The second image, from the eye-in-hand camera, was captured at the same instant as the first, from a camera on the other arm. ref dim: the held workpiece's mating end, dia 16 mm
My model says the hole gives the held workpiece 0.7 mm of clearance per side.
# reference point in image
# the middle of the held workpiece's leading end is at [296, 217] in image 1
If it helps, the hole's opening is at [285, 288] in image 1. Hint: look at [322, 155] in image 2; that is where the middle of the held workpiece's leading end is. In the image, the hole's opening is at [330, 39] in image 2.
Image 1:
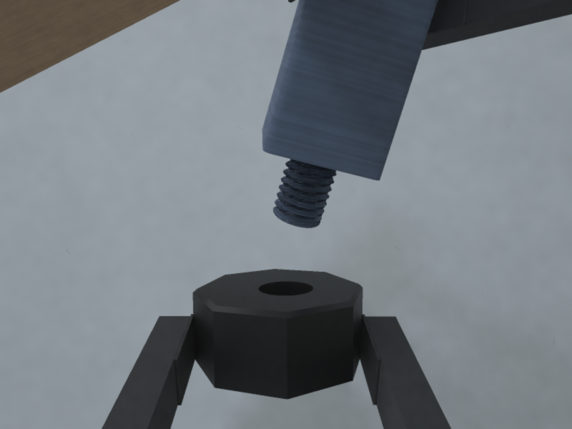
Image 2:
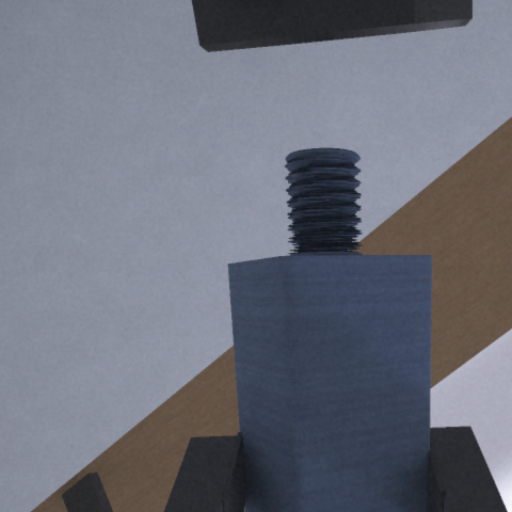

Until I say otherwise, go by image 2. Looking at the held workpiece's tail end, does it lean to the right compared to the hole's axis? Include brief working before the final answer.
Leading end at [322, 155]
50 mm back along its center line: [330, 396]
If it were straight, that would be at [345, 365]
The difference has a component of 16.3 px to the left
At about 4.48 px/mm, that's 16.3 / 4.48 = 3.6 mm
Its tail end leans asin(3.6 / 50) = 4° that way, so its leading end points to the right
=> no
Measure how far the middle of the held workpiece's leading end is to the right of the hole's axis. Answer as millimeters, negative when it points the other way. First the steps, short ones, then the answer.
Leading end at [322, 155], hole at [330, 39]
Gap along the axis ≈ 22.1 mm
Pushed straight in, it lands at [309, 41]
Its miss has a component of 20.9 px to the left
Scale that way ≈ 5.15 px/mm
Offset = 20.9 / 5.15 = 4.1 mm
=> -4.1
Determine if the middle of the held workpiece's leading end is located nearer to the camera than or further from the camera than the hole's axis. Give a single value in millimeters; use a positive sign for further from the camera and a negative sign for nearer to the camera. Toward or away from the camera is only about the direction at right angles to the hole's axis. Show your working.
Image 2: leading end at [322, 155], hole at [330, 39]
Image 1: leading end at [296, 217], hole at [285, 288]
Let g be the gap along the axis, d the offset away from image 2's camera, and s the offset to the right in image 2
s ≈ -4.1 mm
In image 2 it looks 22.1 mm out along the axis: 1.0 g - 0.01 d = 22.1
In image 1 it looks 3.5 mm across the axis (right is positive): -0.55 d - 0.83 s = 3.5
Solving: g = 22.1 mm, d = -0.2 mm
=> -0.2
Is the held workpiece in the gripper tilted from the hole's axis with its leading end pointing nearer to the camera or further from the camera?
further
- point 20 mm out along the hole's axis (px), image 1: [285, 224]
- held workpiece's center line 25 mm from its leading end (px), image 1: [319, 141]
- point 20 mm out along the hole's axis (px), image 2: [340, 143]
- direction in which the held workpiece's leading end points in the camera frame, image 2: [-0.03, -1.00, 0.00]
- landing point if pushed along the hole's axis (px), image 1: [296, 286]
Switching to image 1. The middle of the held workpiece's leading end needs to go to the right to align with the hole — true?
no
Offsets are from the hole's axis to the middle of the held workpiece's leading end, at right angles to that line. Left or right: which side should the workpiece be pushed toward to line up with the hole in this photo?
left
